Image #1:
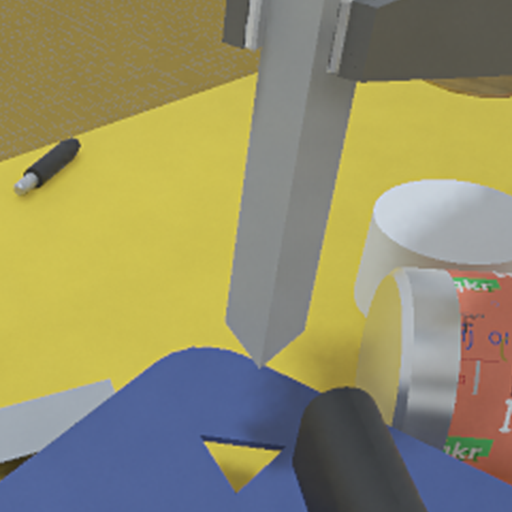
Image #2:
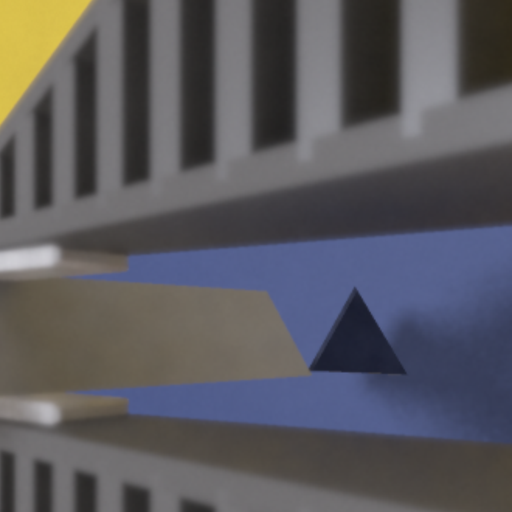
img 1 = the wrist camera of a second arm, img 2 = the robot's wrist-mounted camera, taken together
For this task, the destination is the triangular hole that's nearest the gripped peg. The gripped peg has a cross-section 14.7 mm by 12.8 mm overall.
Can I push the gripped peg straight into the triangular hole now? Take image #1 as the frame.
Yes. It's lined up and straight, so slide it straight in.
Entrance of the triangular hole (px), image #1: [240, 457]
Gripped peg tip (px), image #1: [262, 340]
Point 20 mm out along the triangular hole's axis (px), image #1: [253, 384]
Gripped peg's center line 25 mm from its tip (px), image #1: [283, 219]
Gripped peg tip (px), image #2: [266, 346]
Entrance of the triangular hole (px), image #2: [354, 343]
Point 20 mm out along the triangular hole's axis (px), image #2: [297, 344]
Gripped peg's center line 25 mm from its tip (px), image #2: [164, 347]
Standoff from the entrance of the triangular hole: 30 mm
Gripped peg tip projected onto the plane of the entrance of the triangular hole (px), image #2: [358, 344]
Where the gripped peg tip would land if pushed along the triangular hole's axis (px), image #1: [242, 456]
